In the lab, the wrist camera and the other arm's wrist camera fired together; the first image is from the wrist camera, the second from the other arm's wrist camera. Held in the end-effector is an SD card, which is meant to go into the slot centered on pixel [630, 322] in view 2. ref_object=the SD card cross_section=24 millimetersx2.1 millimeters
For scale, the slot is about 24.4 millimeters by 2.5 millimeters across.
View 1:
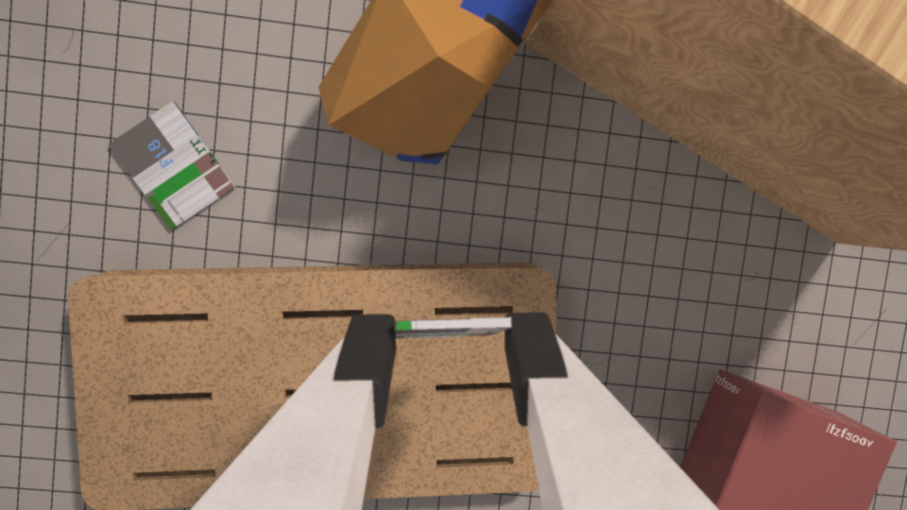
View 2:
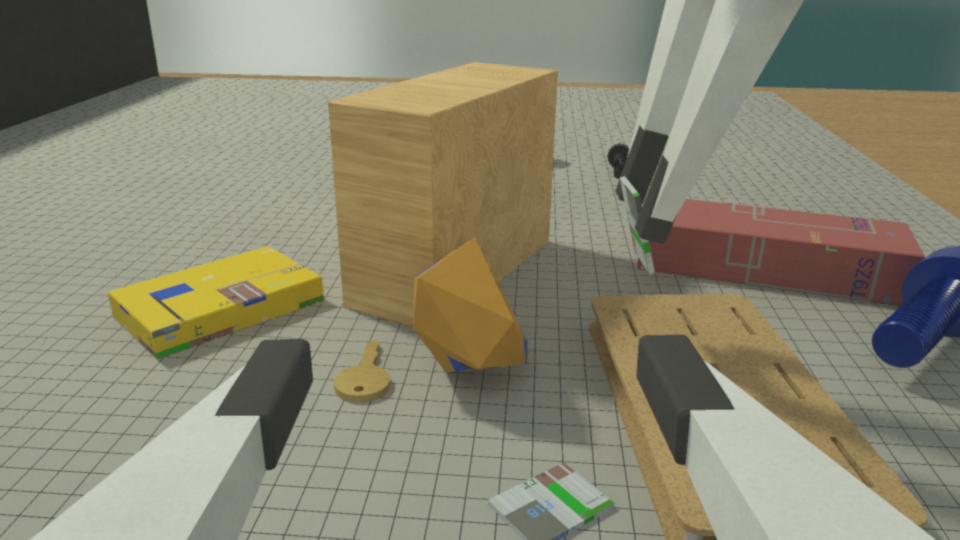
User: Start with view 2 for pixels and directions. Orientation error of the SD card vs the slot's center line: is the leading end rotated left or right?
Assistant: Right
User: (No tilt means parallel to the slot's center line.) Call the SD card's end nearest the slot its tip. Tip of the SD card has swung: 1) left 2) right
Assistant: 2
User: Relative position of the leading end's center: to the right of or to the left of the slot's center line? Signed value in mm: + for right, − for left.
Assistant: 3
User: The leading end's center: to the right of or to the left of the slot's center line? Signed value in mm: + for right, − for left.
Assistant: 3
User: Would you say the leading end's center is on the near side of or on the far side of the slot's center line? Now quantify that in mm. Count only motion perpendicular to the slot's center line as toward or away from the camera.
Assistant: 11 mm to the near side
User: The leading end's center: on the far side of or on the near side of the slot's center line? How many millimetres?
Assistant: 11 mm to the near side
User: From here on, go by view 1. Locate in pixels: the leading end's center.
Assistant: [442, 333]
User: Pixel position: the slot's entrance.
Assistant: [474, 310]
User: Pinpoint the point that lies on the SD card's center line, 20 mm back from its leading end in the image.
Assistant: [449, 327]
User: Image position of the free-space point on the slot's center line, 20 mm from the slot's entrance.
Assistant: [481, 323]
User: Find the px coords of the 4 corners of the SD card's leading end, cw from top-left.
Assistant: [395, 330], [489, 327], [489, 335], [395, 338]
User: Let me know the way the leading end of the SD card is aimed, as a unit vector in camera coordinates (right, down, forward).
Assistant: [-0.09, 0.18, 0.98]
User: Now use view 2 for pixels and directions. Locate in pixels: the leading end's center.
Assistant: [644, 261]
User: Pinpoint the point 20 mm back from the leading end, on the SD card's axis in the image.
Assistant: [635, 215]
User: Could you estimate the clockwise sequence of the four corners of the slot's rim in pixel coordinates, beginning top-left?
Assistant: [621, 308], [627, 308], [640, 336], [634, 336]
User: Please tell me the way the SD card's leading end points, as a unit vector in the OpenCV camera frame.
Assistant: [0.26, 0.88, 0.39]
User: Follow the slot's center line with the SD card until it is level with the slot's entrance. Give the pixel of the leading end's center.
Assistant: [635, 335]
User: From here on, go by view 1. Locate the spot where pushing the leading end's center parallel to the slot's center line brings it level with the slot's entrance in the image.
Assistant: [436, 309]
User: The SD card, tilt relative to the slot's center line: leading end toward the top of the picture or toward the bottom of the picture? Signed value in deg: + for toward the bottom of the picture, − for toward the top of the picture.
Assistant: 16
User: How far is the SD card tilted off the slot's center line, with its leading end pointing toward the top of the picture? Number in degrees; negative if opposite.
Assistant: -16
